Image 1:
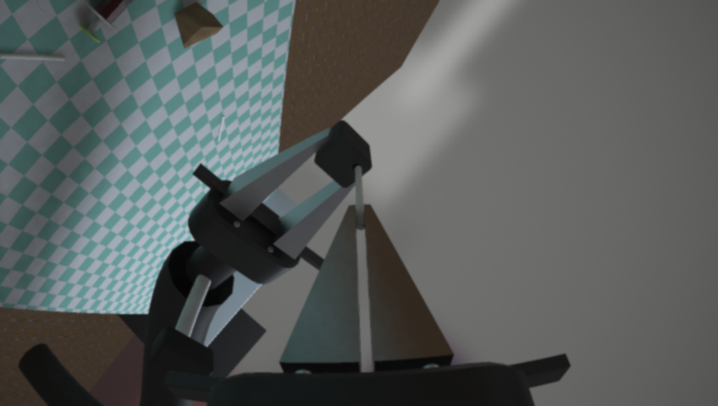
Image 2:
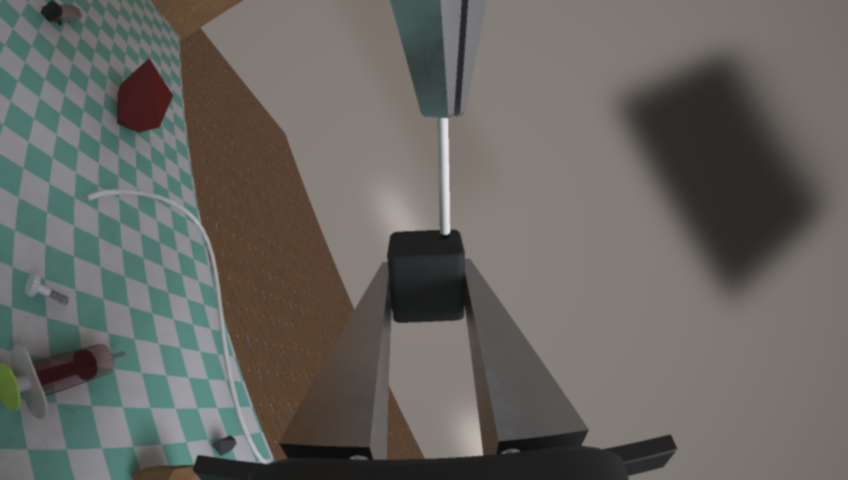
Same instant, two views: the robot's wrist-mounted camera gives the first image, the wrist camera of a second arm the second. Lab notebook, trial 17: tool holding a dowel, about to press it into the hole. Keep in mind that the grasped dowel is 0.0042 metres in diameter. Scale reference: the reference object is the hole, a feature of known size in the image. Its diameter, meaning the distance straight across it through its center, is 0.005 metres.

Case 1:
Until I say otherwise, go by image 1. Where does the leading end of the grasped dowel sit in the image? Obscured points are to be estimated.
(358, 168)
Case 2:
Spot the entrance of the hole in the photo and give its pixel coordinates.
(356, 167)
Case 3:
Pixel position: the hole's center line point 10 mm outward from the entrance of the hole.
(356, 174)
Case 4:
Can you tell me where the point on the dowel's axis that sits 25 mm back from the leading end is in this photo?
(359, 188)
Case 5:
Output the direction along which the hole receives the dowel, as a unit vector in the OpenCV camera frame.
[-0.04, -0.56, 0.82]
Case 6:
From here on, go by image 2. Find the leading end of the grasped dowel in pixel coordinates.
(444, 233)
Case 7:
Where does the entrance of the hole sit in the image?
(442, 236)
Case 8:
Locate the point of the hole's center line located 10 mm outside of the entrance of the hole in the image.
(442, 214)
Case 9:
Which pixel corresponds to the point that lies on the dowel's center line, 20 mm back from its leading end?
(443, 187)
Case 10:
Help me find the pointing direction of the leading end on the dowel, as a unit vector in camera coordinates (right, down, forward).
[0.03, 0.90, 0.43]
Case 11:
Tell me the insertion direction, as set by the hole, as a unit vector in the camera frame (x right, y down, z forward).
[0.03, 0.90, 0.43]
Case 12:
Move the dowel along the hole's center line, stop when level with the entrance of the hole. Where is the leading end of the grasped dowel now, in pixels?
(444, 236)
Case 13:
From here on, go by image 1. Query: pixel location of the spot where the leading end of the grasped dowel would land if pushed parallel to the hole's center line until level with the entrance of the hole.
(358, 167)
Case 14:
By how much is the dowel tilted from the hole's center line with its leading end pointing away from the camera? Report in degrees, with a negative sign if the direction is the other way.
0.0
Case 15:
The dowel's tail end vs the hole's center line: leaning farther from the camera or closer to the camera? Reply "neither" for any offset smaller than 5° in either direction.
neither
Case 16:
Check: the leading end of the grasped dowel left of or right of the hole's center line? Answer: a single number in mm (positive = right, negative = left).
1.2
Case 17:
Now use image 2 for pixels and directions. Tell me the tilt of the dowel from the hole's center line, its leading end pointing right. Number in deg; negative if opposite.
0.0
